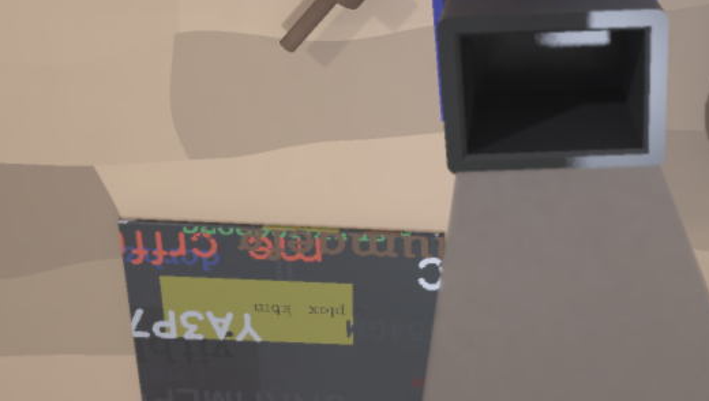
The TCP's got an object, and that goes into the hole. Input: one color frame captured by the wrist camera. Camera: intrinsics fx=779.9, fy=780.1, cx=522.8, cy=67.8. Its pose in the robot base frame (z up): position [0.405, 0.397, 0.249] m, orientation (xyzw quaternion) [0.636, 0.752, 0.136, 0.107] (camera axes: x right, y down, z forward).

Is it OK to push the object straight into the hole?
Yes. It's lined up and straight, so guide it straight in.
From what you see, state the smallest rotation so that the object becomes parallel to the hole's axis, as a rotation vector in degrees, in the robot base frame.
[0, 0, 0]
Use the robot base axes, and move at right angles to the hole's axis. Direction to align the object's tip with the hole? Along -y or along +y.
+y
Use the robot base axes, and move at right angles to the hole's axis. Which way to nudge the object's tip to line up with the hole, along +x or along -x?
-x
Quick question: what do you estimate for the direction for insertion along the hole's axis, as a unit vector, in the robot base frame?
[0.00, 0.00, -1.00]
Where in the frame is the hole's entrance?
(554, 95)
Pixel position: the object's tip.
(558, 222)
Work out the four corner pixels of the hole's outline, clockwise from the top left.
(459, 37), (646, 30), (644, 150), (466, 156)
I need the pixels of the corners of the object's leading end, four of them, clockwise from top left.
(460, 174), (654, 167), (652, 267), (467, 274)
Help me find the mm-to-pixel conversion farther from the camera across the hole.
5.1
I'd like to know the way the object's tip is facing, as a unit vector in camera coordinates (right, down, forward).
[-0.01, -0.34, 0.94]
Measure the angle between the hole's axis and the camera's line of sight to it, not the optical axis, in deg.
22.1
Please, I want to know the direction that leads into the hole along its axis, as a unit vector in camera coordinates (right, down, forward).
[-0.01, -0.34, 0.94]
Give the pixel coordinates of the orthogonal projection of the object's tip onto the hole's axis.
(570, 215)
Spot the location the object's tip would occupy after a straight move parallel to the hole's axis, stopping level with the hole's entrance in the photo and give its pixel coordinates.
(546, 100)
